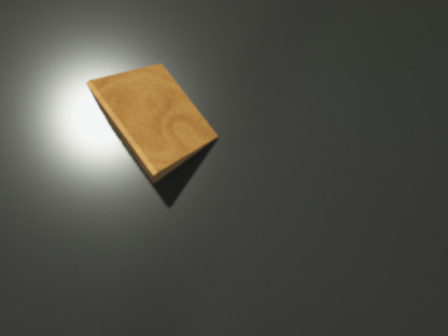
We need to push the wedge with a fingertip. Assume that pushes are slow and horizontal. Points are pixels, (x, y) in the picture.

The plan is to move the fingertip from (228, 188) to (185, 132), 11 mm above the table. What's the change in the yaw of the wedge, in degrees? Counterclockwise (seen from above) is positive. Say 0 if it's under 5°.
16
